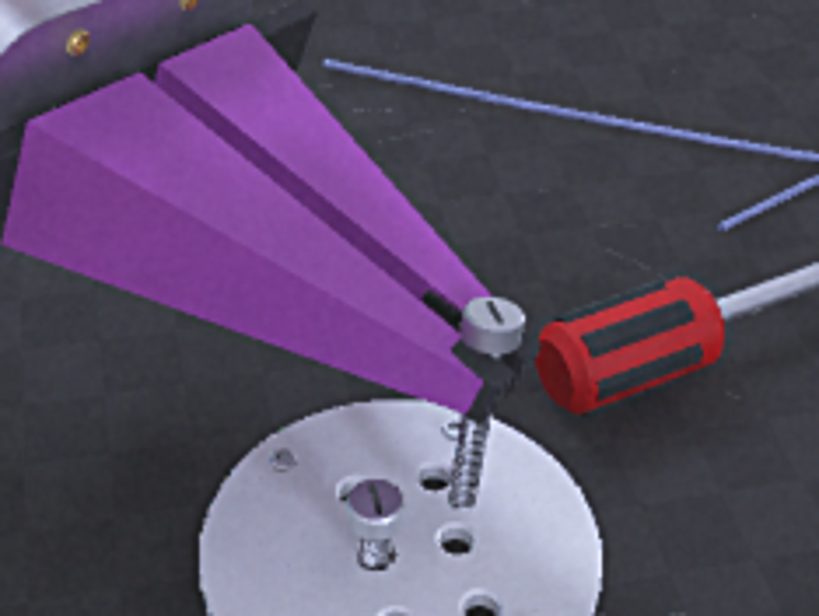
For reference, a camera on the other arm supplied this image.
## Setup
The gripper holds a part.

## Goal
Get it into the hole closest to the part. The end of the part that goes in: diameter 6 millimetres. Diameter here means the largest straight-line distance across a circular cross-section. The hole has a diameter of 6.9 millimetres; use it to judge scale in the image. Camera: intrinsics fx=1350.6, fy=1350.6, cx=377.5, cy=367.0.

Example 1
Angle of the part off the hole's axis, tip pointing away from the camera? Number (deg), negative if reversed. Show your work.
If it were straight, the part would be seen about 39° from end-on
It's seen about 51° from end-on
Its top leans 51 - 39 = 12° farther from the camera, so its tip points closer to the camera
So: -12
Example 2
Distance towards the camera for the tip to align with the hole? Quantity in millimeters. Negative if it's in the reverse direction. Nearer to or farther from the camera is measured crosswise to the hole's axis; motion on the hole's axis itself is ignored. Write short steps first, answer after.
Tip at (461, 502), hole at (456, 538)
Gap along the axis ≈ 8.9 mm
Pushed straight in, it lands at (459, 529)
Its miss has a component of 8.6 px farther from the camera
Scale that way ≈ 3.86 px/mm
Offset = 8.6 / 3.86 = 2.2 mm
So: 2.2
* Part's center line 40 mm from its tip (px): (490, 335)
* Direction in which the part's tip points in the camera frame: [-0.10, 0.83, 0.55]
